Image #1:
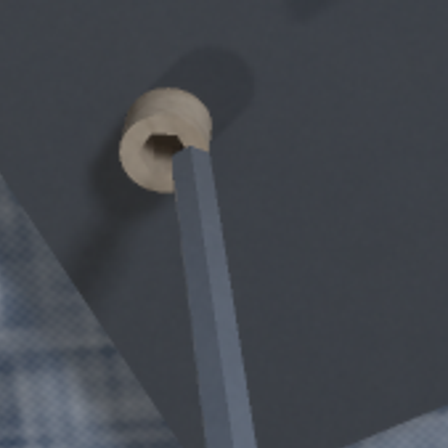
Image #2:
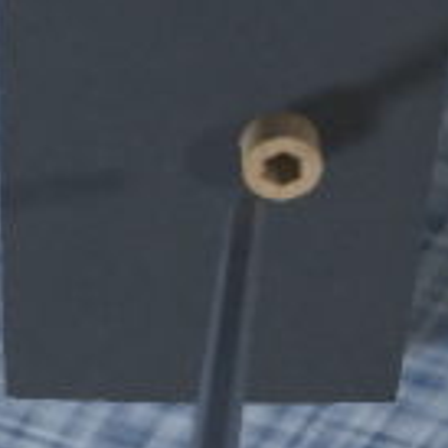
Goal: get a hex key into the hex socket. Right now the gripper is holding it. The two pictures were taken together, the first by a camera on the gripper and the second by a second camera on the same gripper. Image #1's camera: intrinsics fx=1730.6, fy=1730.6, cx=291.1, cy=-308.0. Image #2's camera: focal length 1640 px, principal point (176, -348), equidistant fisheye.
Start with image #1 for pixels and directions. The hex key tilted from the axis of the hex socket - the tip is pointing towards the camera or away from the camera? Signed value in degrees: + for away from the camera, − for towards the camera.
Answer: -1.1
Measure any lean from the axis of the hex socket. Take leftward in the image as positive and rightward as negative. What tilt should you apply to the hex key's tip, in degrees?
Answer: -9.9°
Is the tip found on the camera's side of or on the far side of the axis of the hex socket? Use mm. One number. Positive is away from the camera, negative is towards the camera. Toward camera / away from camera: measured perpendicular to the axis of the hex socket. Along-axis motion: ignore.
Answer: -2.9
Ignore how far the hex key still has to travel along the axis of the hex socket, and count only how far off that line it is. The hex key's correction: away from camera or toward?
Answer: Away from the camera.
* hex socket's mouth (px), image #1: (163, 154)
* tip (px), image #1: (190, 162)
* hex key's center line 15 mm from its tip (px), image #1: (208, 286)
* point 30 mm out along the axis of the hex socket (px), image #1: (120, 405)
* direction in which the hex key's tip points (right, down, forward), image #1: [-0.14, -0.35, 0.93]
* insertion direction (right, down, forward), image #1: [0.03, -0.31, 0.95]
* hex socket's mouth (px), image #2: (282, 169)
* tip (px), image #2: (246, 209)
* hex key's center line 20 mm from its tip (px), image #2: (230, 334)
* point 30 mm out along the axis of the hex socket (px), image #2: (308, 392)
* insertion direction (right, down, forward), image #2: [-0.02, -0.33, 0.94]
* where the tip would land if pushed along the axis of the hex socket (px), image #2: (243, 176)
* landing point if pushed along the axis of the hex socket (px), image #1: (195, 128)
